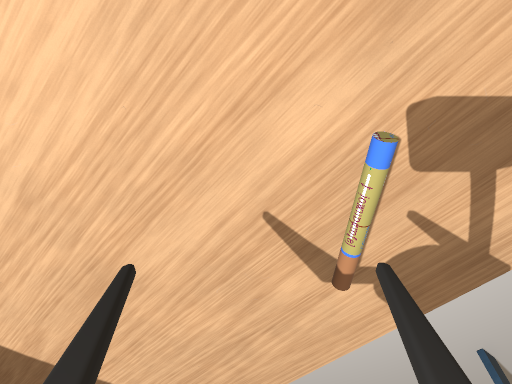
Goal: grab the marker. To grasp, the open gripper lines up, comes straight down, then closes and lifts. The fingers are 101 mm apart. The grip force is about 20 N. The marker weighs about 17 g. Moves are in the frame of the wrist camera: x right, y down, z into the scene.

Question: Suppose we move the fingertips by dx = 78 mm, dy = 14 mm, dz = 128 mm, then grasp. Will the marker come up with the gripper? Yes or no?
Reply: Yes
